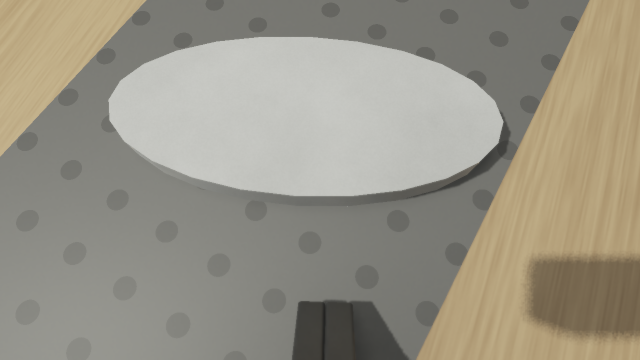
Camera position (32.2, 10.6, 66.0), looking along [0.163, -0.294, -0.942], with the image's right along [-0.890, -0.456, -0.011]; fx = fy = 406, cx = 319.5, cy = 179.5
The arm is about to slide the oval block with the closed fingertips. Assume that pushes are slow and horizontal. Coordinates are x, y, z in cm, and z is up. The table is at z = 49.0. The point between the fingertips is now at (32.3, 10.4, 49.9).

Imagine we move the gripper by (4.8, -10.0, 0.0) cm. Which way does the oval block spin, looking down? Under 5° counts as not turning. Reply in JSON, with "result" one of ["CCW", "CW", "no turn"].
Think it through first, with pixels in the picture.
The push goes from (325, 316) to (330, 66).
In the picture, it goes mostly up.
The center of mass is at (303, 118).
The push's line passes right of the center of mass.
Pushing up, right of the center of mass, turns it counterclockwise.
Answer: {"result": "CCW"}
